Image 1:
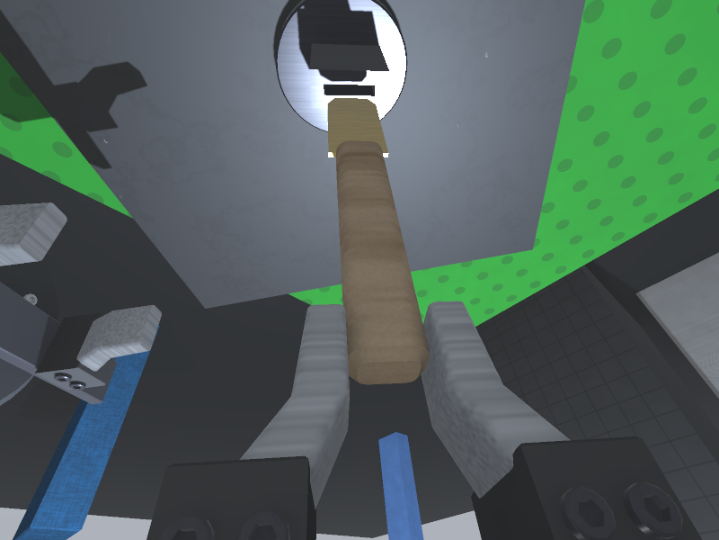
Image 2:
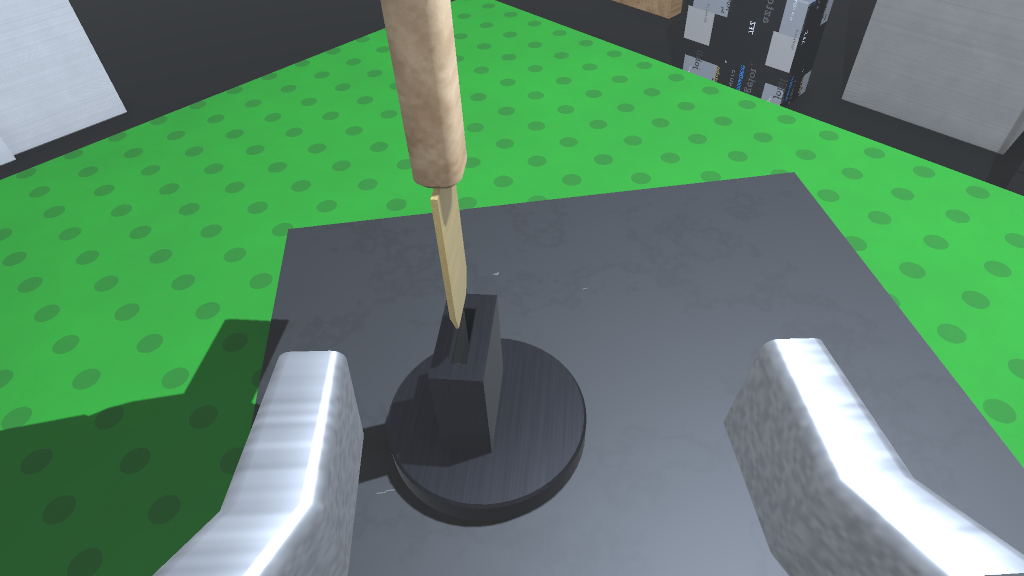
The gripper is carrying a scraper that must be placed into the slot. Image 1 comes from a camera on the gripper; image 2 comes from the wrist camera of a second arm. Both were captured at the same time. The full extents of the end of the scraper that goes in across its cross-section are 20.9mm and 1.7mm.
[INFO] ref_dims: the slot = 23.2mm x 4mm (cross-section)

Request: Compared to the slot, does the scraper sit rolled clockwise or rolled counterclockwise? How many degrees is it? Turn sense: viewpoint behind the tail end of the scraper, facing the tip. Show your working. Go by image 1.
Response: Across its tip, its midline runs from [334, 98] to [366, 99]
Matched to the slot, that would run from [334, 98] to [366, 99]
So it's rolled about 0°
So: 0°
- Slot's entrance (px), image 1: [349, 90]
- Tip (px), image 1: [350, 99]
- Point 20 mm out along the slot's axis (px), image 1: [351, 107]
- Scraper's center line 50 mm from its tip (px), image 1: [358, 153]
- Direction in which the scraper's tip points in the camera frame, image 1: [-0.07, -0.71, 0.70]
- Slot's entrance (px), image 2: [464, 334]
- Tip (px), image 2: [461, 311]
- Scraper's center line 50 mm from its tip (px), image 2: [441, 177]
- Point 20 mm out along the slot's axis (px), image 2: [458, 290]
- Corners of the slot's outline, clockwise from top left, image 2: [463, 307], [475, 308], [465, 363], [452, 362]
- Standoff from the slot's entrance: 11.0 mm
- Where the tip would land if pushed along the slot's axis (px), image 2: [464, 334]
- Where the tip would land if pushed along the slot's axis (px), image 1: [349, 90]
